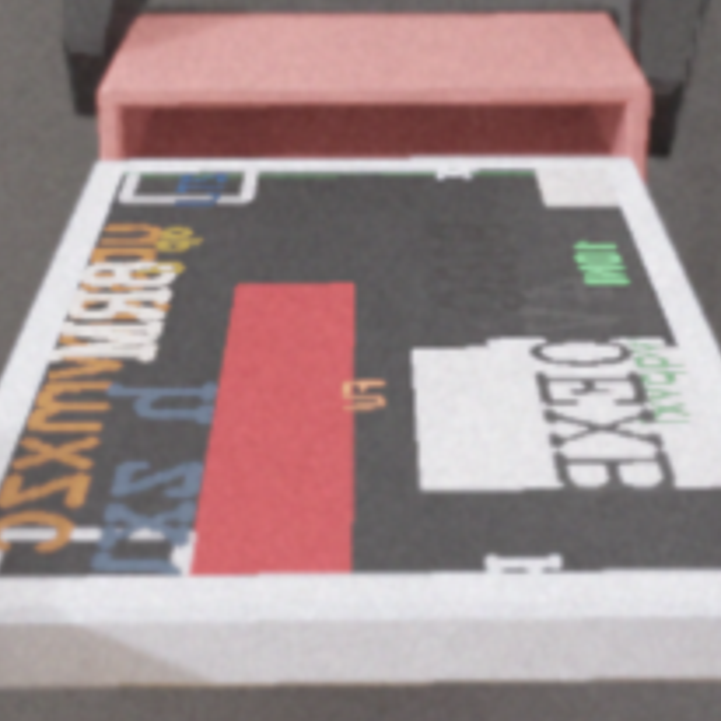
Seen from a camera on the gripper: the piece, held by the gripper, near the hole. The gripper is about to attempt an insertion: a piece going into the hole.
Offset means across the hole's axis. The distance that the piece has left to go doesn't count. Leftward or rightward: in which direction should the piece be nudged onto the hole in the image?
Rightward
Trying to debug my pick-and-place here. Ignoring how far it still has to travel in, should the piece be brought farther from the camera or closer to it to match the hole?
Farther
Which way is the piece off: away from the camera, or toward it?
toward
